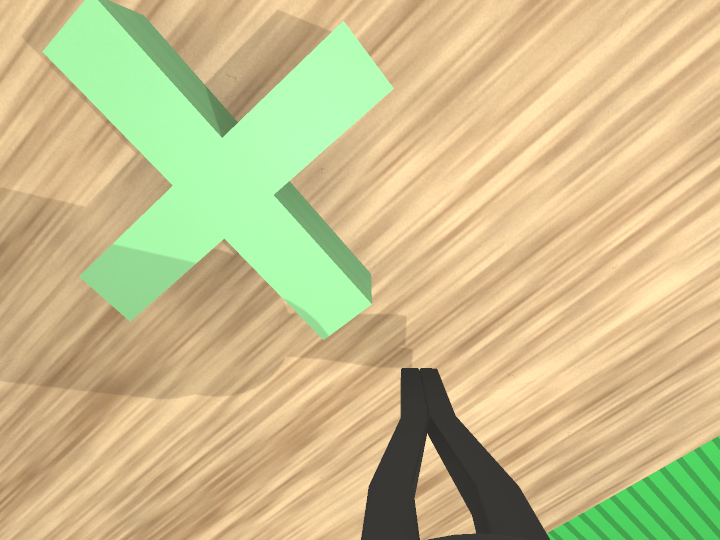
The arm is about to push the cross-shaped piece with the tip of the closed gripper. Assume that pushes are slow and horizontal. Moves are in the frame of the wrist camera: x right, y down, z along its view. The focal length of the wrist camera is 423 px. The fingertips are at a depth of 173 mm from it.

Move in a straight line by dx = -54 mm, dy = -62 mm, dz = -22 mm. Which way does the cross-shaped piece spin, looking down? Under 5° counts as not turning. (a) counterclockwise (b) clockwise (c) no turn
c
